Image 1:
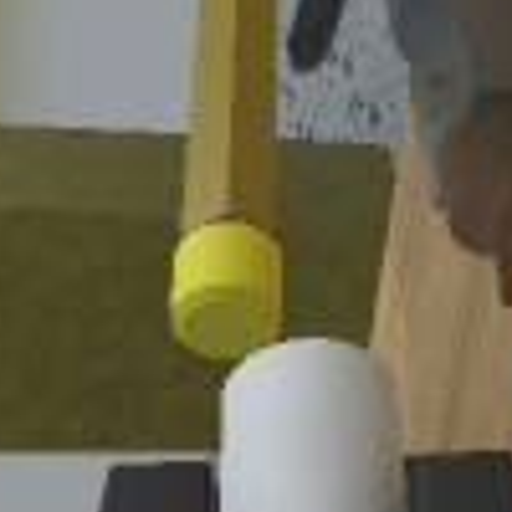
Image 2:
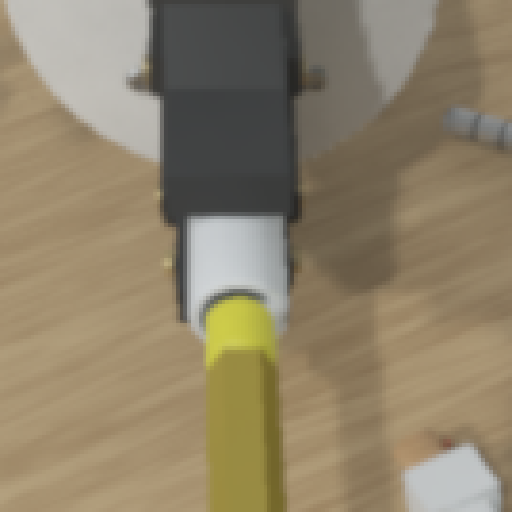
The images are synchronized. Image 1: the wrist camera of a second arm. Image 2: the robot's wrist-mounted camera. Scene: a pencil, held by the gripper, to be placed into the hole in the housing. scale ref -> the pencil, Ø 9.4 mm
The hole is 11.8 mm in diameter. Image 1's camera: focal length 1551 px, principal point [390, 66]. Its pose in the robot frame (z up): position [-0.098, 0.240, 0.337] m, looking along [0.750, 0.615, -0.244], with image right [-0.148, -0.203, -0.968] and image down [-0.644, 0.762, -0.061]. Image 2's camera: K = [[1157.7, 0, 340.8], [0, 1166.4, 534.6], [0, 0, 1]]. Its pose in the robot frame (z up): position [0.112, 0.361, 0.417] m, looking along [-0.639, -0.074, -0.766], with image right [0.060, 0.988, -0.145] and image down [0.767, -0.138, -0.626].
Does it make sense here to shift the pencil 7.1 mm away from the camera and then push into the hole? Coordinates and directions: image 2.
Yes. It's already straight, so go ahead.
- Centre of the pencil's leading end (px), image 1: [226, 330]
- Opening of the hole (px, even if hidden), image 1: [311, 393]
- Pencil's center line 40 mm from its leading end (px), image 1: [237, 36]
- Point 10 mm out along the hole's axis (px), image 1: [309, 300]
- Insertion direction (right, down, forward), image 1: [0.06, 0.64, -0.77]
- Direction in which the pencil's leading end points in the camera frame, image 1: [0.05, 0.63, -0.77]
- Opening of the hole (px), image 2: [239, 319]
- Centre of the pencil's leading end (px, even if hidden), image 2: [240, 318]
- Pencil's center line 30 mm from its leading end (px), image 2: [246, 499]
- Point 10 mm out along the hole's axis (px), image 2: [241, 371]
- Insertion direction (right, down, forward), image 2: [-0.07, -0.82, 0.56]
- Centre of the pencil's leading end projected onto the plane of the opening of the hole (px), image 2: [239, 281]
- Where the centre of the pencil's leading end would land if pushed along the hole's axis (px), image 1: [223, 397]
